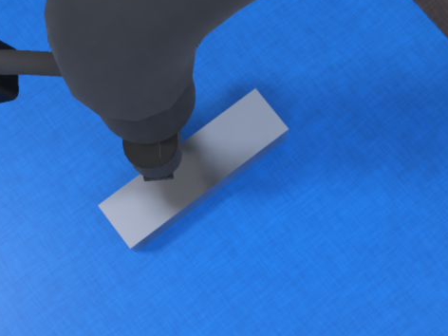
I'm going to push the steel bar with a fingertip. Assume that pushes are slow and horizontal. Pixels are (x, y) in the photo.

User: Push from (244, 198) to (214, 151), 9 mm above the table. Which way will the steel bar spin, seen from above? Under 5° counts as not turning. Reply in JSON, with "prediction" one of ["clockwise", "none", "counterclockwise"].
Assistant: {"prediction": "counterclockwise"}
